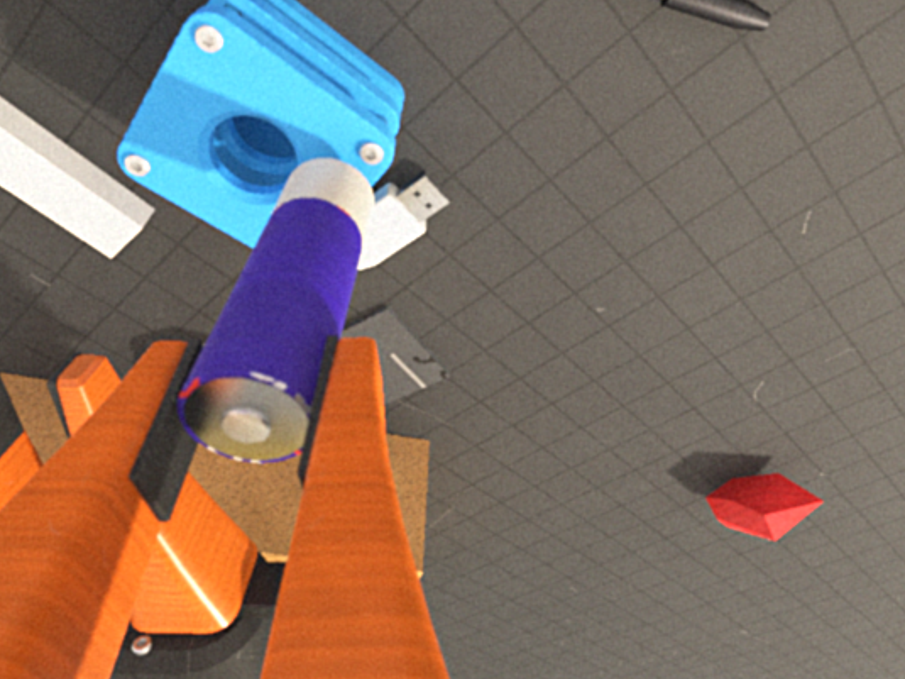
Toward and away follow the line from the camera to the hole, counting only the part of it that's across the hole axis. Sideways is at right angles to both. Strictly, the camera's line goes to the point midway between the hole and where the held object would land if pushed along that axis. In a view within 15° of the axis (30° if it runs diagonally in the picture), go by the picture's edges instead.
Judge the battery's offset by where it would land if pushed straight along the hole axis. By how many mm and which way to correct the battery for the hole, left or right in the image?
20.2 mm left
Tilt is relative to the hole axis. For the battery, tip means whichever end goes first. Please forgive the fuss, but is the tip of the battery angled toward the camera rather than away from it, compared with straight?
No
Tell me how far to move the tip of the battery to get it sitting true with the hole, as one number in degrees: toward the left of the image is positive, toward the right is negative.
2°
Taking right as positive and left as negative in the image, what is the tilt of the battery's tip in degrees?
2°
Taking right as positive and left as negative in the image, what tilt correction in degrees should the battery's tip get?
-2°
